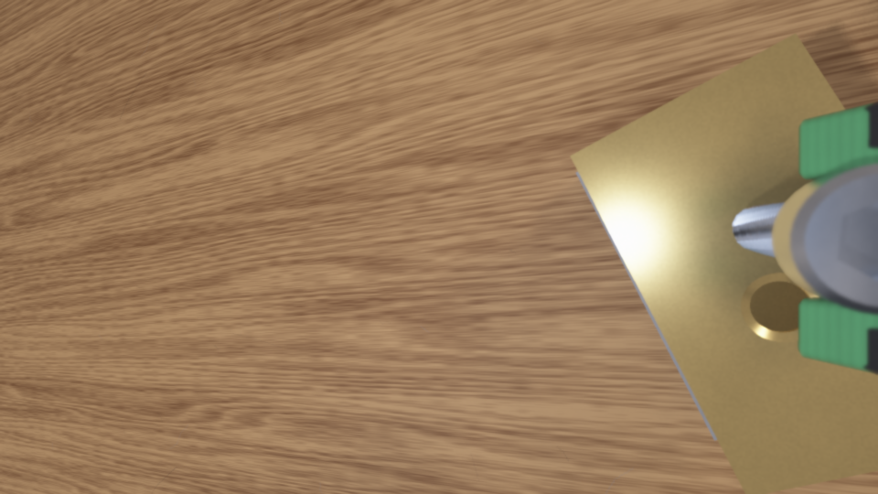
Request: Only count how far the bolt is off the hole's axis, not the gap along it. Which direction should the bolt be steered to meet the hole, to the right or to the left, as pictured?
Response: It should be steered to the right.
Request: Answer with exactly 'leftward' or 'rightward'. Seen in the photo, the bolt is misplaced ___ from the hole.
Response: leftward
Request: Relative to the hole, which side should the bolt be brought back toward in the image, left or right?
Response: Right
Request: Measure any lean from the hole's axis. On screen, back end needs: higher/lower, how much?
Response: Higher, 3°
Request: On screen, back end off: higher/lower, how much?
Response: Lower, 3°
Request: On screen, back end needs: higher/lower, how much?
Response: Higher, 3°
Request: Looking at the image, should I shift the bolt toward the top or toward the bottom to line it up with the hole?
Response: Shift it toward the bottom of the image.
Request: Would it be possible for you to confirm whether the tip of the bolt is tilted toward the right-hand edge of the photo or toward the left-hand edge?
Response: It is tilted toward the right-hand edge.
